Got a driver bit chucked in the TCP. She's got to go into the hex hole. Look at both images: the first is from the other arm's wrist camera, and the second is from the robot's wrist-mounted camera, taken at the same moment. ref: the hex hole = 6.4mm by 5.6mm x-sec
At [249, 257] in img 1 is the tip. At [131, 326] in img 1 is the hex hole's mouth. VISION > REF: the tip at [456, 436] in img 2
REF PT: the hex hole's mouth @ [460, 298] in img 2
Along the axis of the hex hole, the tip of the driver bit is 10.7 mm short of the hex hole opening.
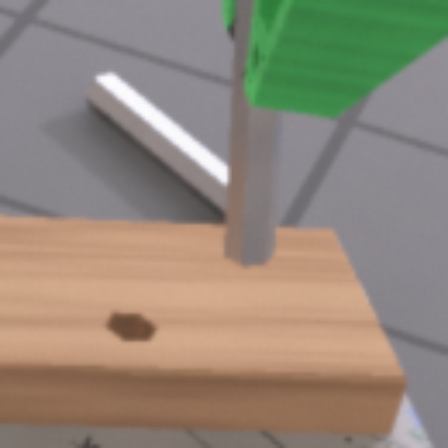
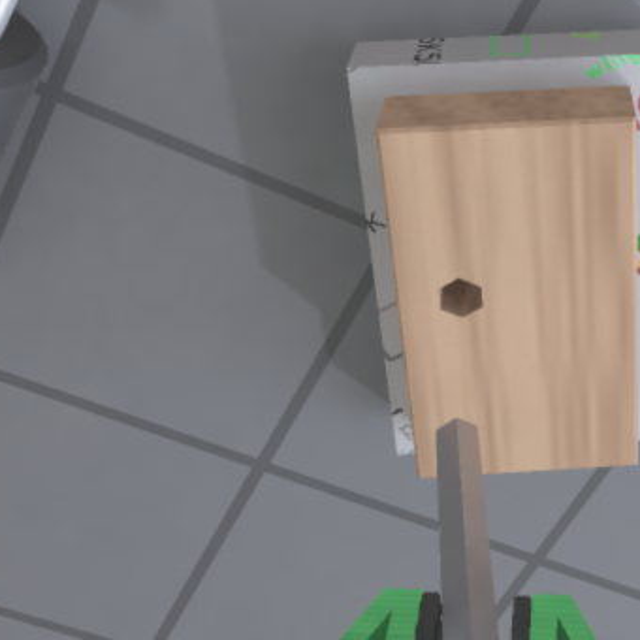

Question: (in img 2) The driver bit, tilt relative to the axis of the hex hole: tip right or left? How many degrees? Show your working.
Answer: Tip at [456, 436]
20 mm back along its center line: [466, 577]
If it were straight, that would be at [441, 602]
The difference has a component of 21.7 px right
At about 9.91 px/mm, that's 21.7 / 9.91 = 2.2 mm
Its back end leans asin(2.2 / 20) = 6° that way, so its tip points left
So: Left, 6 deg
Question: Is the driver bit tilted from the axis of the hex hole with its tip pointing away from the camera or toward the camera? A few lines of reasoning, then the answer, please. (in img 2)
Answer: If it were straight, the driver bit would be seen about 48° from end-on
It's seen about 40° from end-on
Its back end leans 48 - 40 = 8° toward the camera, so its tip points away from the camera
So: Away
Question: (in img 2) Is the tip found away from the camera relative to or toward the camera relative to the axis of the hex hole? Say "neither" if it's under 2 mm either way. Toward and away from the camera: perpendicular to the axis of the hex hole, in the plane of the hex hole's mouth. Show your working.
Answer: Img 2: tip at [456, 436], hex hole at [460, 298]
Img 1: tip at [249, 257], hex hole at [131, 326]
Let g be the gap along the axis, d the offset away from img 2's camera, and s the offset to the right in img 2
s ≈ 1.2 mm
In img 2 it looks 15.7 mm out along the axis: 0.66 g + 0.75 d - 0.01 s = 15.7
In img 1 it looks 11.1 mm across the axis (right is positive): 0.98 d - 0.2 s = 11.1
Solving: g = 10.7 mm, d = 11.6 mm
So: Away
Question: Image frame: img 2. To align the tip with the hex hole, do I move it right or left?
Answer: Left
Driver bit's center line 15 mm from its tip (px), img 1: [255, 137]
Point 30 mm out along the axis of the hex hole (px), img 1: [184, 104]
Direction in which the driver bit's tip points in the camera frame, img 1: [0.03, 0.88, 0.47]
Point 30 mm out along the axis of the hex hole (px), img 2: [438, 513]
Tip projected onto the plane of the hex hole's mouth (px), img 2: [462, 368]
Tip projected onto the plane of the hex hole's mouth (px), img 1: [228, 333]
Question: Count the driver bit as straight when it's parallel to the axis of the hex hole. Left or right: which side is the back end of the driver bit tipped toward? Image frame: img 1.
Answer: Left
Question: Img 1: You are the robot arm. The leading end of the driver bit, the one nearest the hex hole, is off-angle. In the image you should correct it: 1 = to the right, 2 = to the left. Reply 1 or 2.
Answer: 2
